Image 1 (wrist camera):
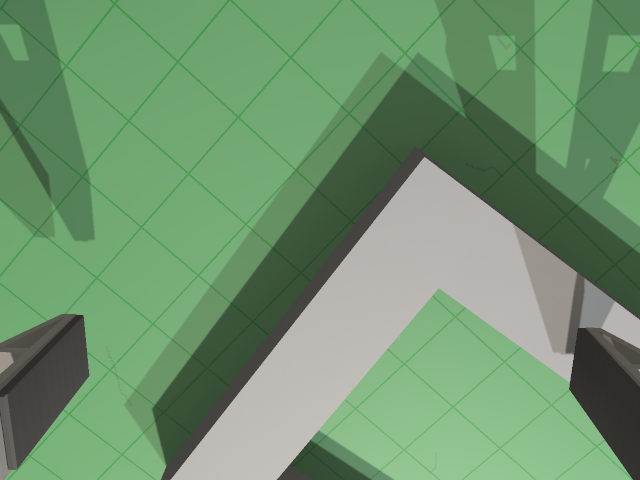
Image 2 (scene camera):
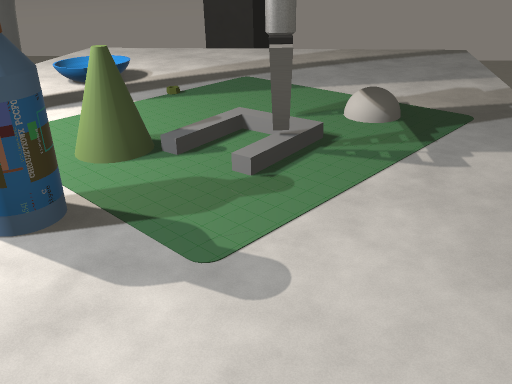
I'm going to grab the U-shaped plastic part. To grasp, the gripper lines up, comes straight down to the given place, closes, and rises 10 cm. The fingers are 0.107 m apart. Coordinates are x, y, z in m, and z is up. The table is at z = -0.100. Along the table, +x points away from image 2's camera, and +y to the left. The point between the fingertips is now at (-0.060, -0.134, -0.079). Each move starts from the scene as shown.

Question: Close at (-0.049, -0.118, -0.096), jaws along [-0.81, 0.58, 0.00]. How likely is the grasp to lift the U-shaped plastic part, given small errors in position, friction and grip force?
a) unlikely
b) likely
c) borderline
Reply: b

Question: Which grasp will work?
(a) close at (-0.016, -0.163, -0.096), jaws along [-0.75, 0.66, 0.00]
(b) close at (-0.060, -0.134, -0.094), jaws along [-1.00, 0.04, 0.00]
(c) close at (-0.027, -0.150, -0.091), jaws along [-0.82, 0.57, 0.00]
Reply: (c)

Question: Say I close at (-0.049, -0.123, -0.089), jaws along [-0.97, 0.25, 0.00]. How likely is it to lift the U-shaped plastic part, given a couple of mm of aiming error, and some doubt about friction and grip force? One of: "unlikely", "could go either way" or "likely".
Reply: likely

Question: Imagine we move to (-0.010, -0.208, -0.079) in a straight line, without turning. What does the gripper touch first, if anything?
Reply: Nothing

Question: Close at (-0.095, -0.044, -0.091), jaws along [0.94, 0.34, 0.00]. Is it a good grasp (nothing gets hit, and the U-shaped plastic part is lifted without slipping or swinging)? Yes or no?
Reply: Yes

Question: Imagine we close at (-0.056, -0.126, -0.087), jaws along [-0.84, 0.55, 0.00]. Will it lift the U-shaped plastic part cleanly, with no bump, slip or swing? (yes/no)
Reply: yes

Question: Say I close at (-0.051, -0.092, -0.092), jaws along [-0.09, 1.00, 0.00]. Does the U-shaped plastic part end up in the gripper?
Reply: No.

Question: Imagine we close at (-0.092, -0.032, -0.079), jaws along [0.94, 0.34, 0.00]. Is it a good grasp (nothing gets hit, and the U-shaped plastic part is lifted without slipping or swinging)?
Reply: No

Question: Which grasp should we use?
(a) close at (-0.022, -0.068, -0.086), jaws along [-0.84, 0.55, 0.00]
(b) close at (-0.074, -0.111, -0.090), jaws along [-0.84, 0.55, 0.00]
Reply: (b)
